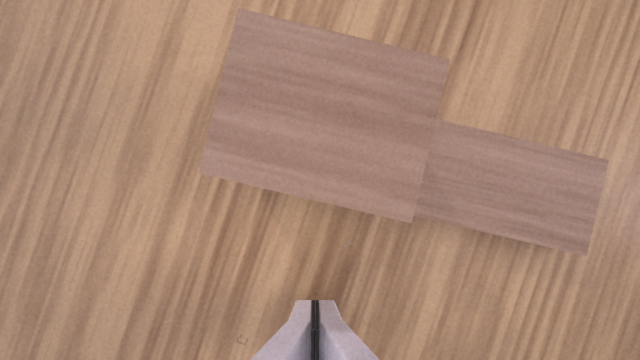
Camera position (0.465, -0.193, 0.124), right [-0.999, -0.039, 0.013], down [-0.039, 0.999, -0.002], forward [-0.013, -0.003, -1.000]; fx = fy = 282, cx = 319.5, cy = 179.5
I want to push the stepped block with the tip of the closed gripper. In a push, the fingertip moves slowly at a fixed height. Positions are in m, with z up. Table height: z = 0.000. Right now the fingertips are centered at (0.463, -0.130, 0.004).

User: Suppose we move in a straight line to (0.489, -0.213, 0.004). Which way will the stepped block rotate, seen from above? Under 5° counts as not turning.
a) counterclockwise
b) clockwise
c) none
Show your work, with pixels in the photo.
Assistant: The push goes from (315, 328) to (263, 129).
In the photo, it goes mostly up.
The center of mass is at (366, 147). Projected to the push's height, it's at (358, 153).
The push's line passes left of the center of mass.
Pushing up, left of the center of mass, turns it clockwise.
Answer: b
